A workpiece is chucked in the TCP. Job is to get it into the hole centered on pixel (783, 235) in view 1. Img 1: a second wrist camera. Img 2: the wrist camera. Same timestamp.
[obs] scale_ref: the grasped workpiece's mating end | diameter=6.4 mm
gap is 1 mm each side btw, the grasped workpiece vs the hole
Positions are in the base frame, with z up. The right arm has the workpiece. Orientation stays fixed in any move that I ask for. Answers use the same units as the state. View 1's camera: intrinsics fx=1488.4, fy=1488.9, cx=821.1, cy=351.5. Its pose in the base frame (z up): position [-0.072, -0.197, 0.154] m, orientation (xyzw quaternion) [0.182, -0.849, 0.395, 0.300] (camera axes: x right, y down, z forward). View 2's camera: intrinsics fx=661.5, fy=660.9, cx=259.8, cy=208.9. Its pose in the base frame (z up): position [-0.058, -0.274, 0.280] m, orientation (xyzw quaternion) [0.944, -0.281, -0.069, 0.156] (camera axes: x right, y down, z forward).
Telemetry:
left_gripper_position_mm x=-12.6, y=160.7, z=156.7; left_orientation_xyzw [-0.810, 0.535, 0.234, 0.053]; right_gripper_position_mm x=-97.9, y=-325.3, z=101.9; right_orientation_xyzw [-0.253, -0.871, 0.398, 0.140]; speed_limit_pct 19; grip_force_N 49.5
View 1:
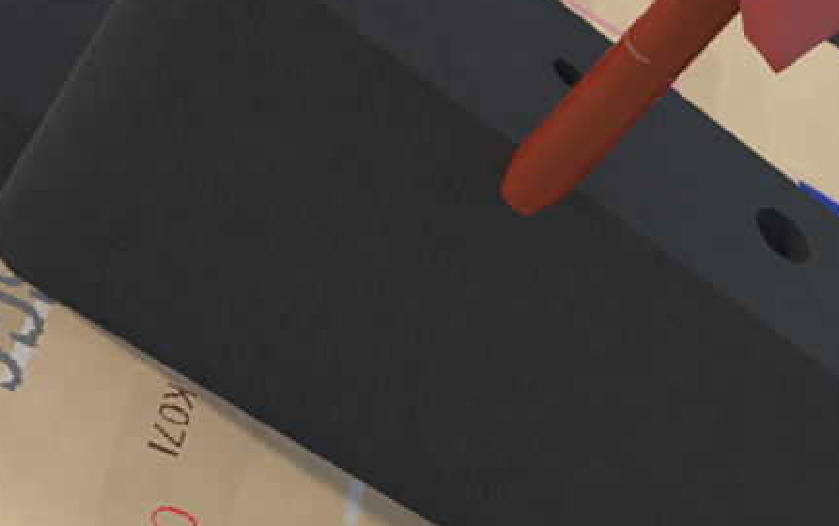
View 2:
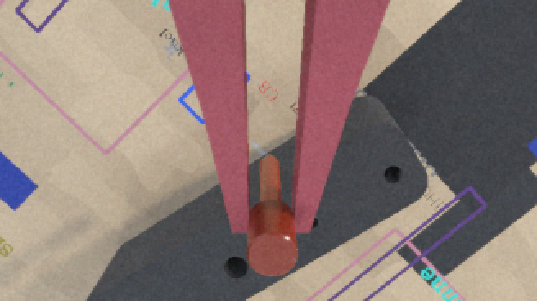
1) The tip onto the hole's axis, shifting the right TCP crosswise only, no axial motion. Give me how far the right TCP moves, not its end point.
x=-31.4, y=-26.5, z=0.0
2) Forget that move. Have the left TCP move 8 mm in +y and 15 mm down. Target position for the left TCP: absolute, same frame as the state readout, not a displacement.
x=-12.6, y=168.7, z=141.7
